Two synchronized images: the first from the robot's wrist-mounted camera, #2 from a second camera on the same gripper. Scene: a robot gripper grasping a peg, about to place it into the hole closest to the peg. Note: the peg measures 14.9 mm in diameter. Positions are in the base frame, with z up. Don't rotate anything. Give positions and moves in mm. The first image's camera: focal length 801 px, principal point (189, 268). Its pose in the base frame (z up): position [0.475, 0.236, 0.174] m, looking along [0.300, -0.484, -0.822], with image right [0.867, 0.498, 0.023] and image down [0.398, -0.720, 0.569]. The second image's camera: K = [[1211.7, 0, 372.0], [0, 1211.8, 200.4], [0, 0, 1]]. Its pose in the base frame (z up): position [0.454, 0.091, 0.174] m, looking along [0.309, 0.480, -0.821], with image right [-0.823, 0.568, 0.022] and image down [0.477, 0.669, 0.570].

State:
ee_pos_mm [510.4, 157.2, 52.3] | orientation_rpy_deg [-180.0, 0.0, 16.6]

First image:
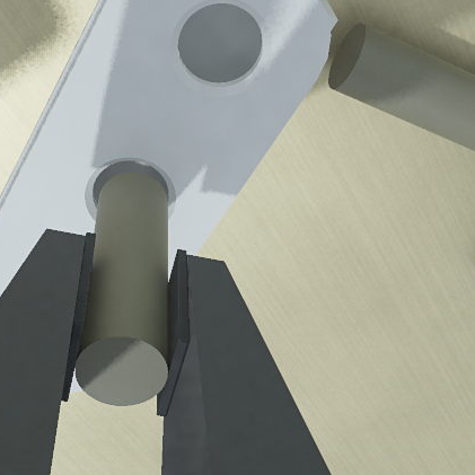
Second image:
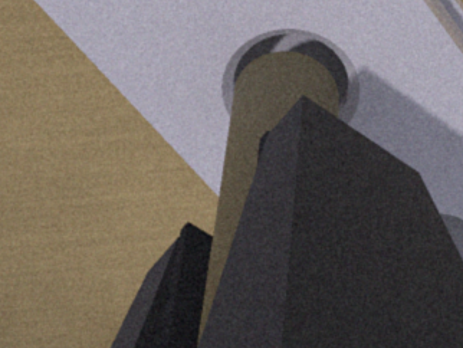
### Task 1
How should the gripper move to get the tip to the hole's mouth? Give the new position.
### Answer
[509.6, 157.2, 51.1]
